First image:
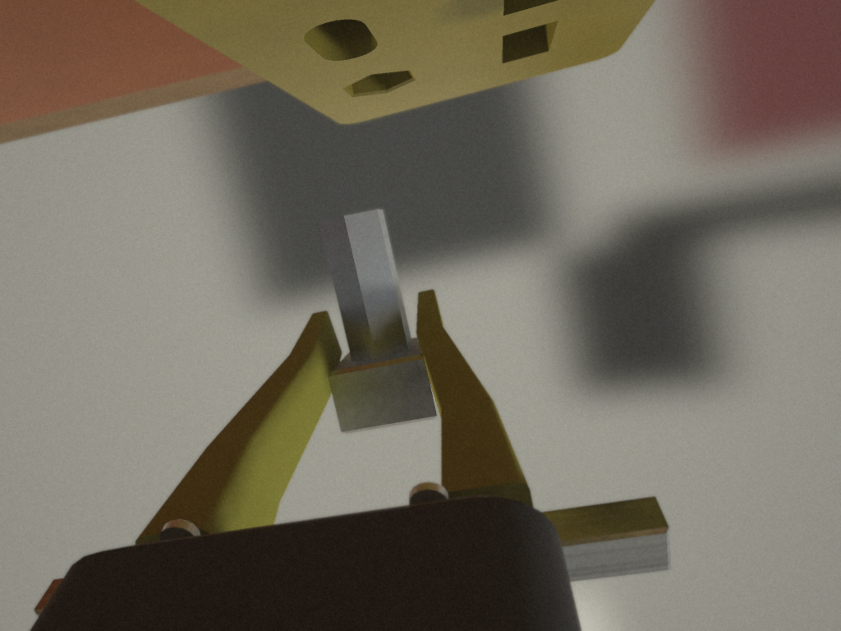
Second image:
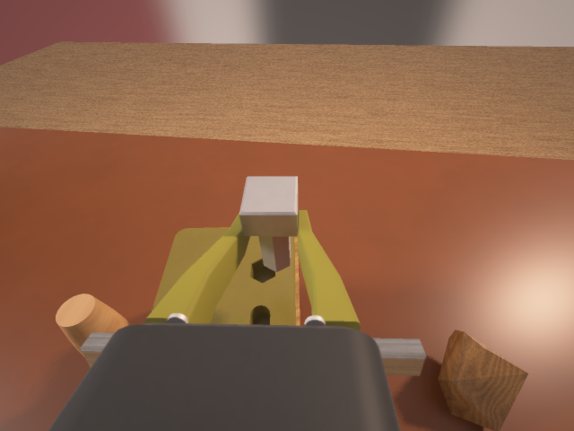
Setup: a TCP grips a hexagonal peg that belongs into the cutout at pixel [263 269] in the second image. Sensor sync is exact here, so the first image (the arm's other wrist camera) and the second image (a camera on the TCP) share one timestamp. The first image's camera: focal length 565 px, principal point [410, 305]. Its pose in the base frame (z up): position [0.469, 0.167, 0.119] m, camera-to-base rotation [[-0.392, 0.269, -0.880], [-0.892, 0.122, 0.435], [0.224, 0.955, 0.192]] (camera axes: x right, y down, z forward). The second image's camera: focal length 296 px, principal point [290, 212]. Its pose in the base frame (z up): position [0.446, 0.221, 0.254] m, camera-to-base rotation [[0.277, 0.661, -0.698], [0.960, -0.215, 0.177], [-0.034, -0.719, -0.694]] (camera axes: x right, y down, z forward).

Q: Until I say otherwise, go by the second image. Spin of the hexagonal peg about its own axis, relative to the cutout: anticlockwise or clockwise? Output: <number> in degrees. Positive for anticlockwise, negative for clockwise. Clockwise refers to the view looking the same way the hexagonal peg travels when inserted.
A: -2
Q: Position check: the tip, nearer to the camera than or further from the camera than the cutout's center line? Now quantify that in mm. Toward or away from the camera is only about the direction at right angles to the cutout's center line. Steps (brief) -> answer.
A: The second image: tip at [277, 259], cutout at [263, 269]
The first image: tip at [351, 215], cutout at [379, 84]
Let g be the gap along the axis, d the offset away from the second image's camera, and s the offset to the right in the second image
s ≈ 9.5 mm
In the second image it looks 4.0 mm out along the axis: 0.52 g + 0.85 d - 0.04 s = 4.0
In the first image it looks 27.8 mm out along the axis: 0.97 g + 0.24 d + 0.08 s = 27.8
Solving: g = 31.3 mm, d = -14.0 mm
Answer: 14.0 mm nearer
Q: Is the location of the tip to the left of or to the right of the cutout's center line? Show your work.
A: Tip at [277, 259], cutout at [263, 269]
Gap along the axis ≈ 31.5 mm
Pushed straight in, it lands at [280, 286]
Its miss has a component of 14.8 px to the right
Scale that way ≈ 1.55 px/mm
Offset = 14.8 / 1.55 = 9.5 mm
Answer: Right
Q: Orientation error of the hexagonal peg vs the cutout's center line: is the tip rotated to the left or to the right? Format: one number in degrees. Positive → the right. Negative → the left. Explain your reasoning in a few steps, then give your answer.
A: Tip at [277, 259]
50 mm back along its center line: [270, 194]
If it were straight, that would be at [269, 195]
The difference has a component of 0.6 px to the right
At about 2.33 px/mm, that's 0.6 / 2.33 = 0.3 mm
Its rear end leans asin(0.3 / 50) = 0° that way
Answer: 0
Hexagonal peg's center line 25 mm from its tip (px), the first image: [374, 314]
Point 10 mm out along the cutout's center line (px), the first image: [388, 123]
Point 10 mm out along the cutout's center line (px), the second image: [261, 261]
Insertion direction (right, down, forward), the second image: [0.03, 0.66, 0.75]
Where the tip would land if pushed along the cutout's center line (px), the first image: [322, 85]
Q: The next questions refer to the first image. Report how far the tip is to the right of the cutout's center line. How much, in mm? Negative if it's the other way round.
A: -14.0
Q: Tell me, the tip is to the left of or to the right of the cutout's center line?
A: Left
